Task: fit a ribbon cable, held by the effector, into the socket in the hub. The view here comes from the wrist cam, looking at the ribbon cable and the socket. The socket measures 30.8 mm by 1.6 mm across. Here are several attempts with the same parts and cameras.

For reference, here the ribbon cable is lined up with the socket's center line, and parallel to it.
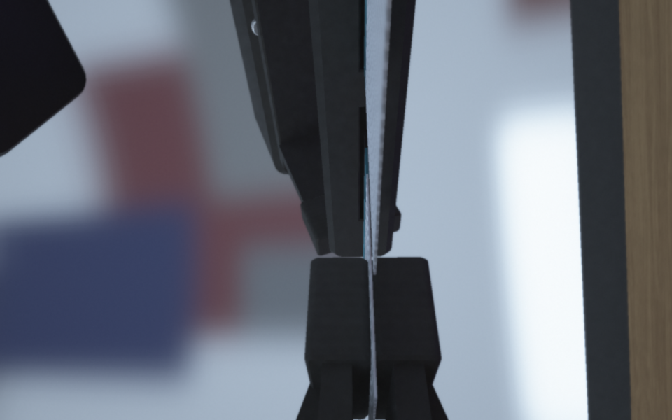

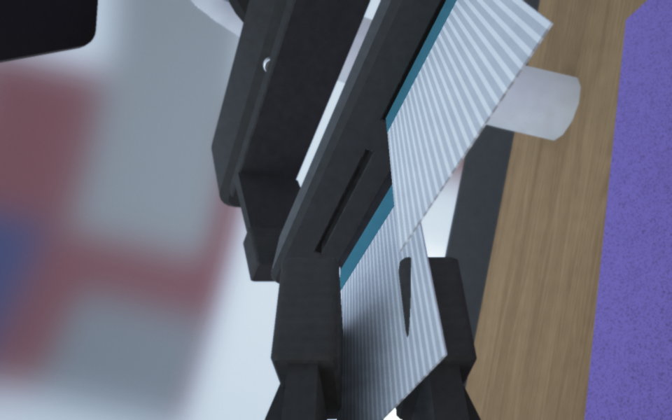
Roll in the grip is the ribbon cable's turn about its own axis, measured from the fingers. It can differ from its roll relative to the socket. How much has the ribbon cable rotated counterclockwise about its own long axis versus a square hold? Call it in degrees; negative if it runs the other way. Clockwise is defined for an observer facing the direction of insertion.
-25
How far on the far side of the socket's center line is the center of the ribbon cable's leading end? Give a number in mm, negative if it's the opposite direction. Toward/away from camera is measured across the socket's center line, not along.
-6.6
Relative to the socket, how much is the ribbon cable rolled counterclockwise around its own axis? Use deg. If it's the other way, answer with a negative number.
-1
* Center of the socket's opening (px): [341, 206]

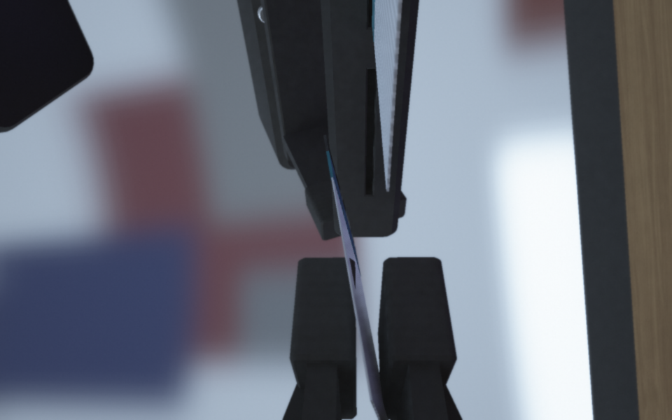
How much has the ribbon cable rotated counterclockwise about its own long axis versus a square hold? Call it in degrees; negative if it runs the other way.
8
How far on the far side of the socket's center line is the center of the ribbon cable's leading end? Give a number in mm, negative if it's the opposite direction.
4.6
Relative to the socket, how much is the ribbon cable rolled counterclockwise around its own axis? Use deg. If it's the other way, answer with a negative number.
9
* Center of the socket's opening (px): [370, 140]

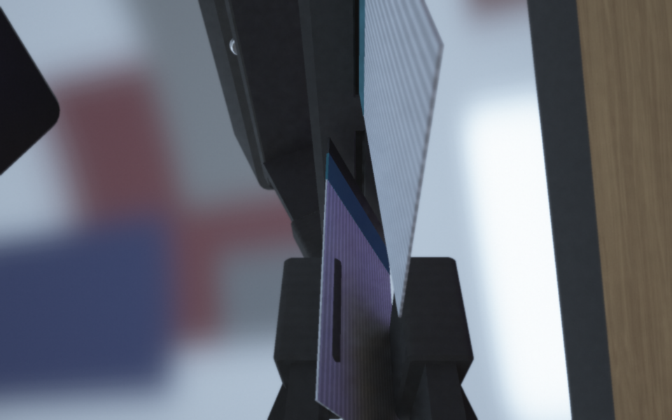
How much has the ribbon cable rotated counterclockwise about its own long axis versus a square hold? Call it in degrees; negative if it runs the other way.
22
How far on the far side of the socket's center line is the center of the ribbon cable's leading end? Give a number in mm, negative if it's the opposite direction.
-2.0
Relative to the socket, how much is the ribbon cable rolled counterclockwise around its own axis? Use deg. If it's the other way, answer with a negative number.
22
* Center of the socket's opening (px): [360, 192]

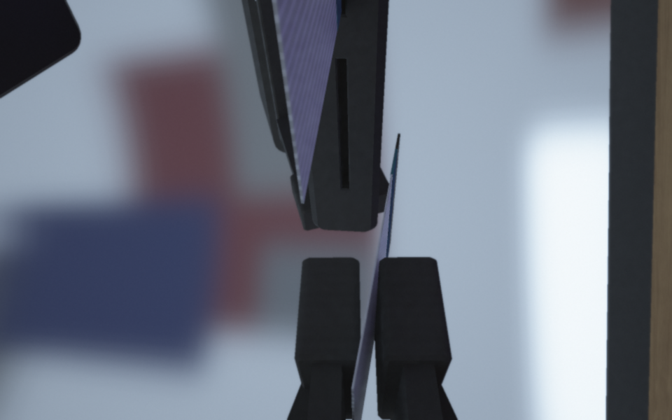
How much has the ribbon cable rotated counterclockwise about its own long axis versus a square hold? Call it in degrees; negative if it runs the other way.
0
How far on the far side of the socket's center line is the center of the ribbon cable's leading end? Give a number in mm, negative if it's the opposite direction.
8.3
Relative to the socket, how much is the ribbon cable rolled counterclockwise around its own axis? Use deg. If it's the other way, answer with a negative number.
0
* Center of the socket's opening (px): [343, 133]

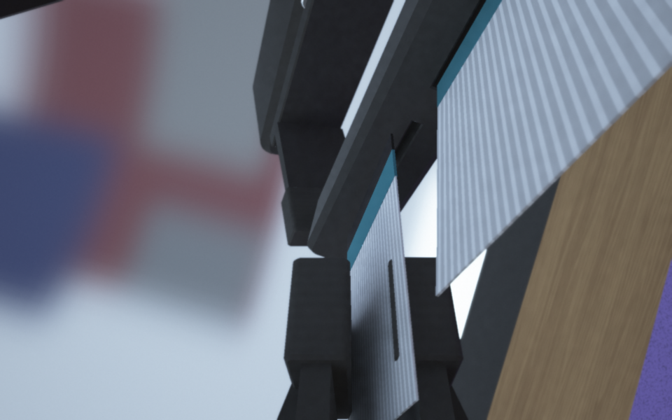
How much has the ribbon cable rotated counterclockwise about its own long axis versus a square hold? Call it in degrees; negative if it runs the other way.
-15
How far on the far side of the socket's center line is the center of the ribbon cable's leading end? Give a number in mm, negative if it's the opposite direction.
-0.2
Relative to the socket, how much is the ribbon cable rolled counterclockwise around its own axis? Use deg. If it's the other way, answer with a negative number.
5
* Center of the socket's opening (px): [382, 182]

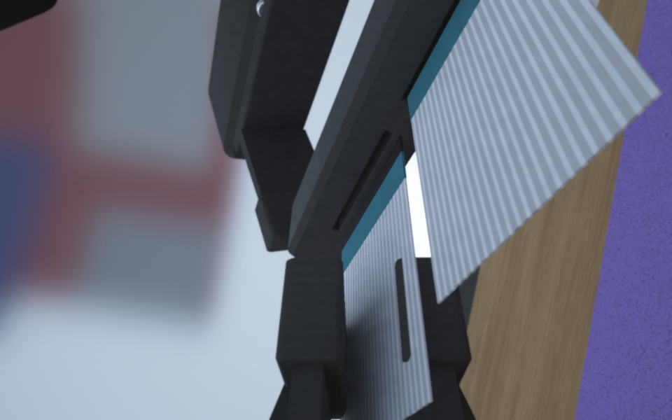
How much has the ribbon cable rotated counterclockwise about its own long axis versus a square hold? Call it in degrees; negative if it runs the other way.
-21
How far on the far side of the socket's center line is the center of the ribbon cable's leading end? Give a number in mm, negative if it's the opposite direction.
-4.4
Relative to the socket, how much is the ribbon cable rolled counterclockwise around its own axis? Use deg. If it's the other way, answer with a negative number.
0
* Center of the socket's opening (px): [359, 187]
